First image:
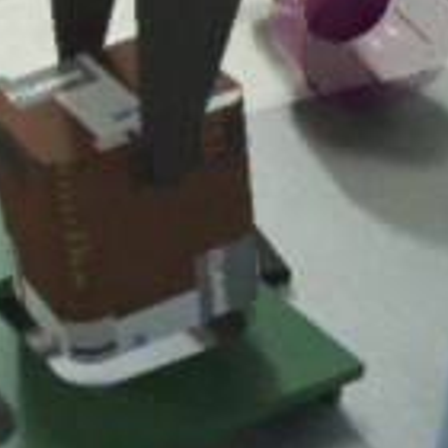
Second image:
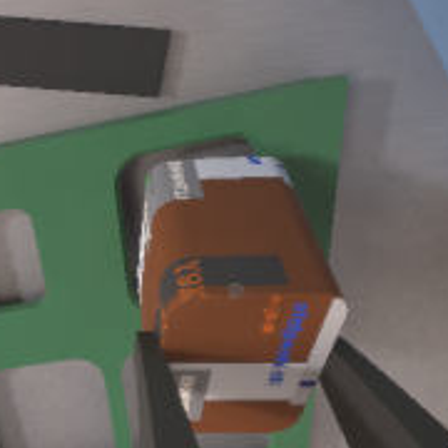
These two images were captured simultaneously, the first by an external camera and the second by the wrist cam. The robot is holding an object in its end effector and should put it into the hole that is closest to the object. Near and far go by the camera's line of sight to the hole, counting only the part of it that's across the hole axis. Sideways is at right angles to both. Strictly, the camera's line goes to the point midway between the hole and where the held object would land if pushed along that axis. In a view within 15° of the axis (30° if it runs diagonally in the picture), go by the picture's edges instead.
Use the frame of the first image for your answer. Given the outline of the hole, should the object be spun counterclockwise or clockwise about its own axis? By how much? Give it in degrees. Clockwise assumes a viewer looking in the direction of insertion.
8° counterclockwise
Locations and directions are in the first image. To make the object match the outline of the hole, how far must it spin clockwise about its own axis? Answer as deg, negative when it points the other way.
-8
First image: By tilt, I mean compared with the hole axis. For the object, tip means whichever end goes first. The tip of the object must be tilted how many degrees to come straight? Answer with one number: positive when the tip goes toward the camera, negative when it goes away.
+4°
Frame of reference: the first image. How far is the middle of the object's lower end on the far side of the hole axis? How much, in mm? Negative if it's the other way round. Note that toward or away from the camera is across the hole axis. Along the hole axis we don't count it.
-1
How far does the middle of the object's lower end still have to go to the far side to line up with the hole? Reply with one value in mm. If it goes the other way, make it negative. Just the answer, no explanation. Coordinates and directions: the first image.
1
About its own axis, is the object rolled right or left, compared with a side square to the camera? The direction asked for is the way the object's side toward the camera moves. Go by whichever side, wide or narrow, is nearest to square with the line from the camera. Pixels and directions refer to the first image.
right
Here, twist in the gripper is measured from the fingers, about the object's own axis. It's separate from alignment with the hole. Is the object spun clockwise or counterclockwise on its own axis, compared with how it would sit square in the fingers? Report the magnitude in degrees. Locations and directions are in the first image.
3° counterclockwise
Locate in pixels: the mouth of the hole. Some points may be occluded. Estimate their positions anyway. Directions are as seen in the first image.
[120, 305]
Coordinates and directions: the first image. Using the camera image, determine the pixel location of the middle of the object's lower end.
[135, 289]
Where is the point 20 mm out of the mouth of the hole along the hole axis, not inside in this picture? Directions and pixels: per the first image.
[127, 237]
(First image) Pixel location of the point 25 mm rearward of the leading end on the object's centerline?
[124, 204]
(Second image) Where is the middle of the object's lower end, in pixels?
[204, 233]
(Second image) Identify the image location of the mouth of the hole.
[191, 231]
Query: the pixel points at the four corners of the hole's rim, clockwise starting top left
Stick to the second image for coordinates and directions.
[118, 162], [259, 134], [255, 290], [135, 310]
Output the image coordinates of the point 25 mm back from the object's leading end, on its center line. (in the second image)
[217, 288]
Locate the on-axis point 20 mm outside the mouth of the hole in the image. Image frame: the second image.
[205, 261]
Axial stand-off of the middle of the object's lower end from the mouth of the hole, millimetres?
6 mm
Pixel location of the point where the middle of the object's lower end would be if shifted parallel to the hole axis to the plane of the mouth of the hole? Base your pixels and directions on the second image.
[200, 224]
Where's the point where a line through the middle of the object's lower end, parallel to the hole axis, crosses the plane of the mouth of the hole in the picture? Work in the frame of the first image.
[132, 310]
